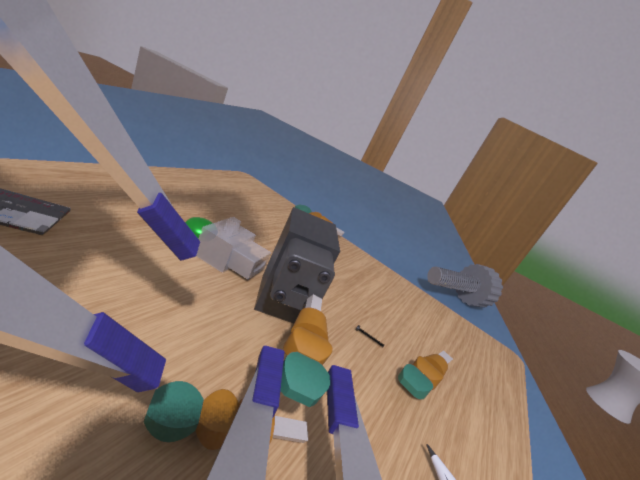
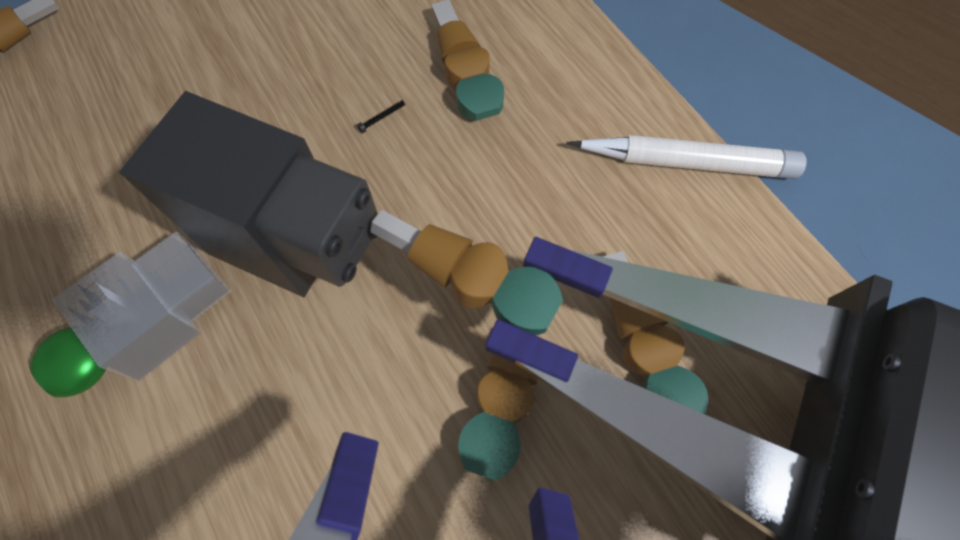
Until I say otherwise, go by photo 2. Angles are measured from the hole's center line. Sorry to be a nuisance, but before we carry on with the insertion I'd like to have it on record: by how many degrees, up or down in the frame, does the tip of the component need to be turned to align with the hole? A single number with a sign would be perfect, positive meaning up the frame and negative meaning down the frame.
-6°

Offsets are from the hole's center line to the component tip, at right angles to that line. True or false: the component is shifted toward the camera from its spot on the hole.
False

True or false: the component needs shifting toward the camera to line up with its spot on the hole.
True

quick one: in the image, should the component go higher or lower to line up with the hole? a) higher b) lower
b

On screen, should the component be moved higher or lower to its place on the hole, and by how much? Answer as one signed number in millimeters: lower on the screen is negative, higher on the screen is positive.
-8.4 mm
